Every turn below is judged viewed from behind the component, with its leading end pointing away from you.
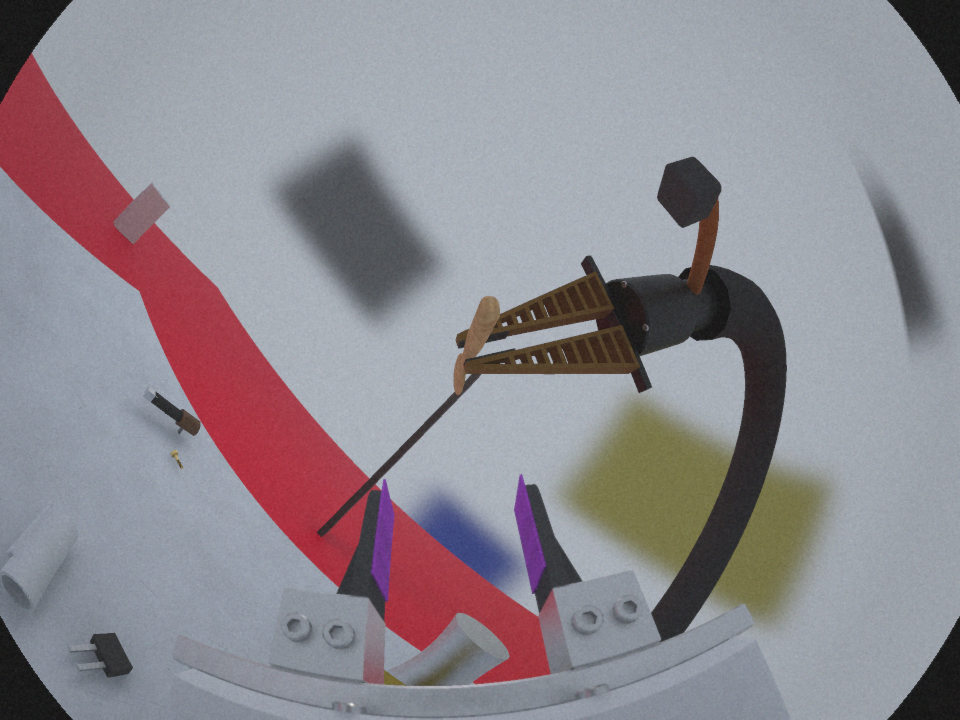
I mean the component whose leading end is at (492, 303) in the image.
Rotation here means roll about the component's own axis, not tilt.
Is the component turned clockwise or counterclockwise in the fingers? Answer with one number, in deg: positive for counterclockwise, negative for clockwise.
15

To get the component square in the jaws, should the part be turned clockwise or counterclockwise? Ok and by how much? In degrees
15° clockwise
